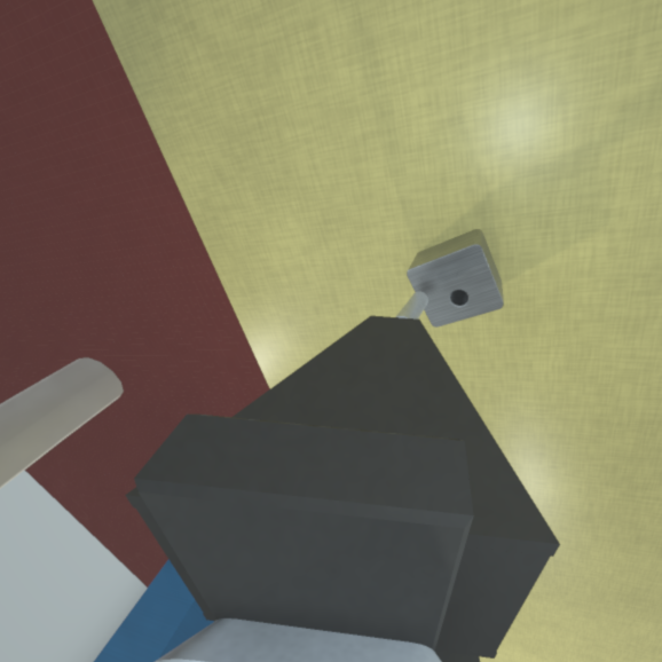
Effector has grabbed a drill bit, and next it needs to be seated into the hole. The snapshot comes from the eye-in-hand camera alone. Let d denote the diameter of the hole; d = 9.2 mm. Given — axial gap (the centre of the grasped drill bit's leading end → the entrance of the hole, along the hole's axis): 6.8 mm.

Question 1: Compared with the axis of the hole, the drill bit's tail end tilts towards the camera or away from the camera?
Towards
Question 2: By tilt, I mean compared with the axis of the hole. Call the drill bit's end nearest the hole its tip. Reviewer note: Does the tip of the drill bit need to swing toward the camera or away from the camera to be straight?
The tip needs to swing 8° toward the camera.
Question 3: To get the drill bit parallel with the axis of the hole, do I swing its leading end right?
No
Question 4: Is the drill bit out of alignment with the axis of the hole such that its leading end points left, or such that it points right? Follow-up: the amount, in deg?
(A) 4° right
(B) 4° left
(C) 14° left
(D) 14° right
A
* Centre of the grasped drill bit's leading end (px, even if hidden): [420, 299]
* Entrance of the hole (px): [459, 298]
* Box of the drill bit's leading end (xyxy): [413, 292, 426, 305]
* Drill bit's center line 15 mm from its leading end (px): [413, 309]
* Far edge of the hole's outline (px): [456, 306]
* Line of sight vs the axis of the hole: 28°
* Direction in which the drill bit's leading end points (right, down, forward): [0.30, -0.34, 0.89]
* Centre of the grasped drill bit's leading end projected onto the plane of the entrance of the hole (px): [422, 293]
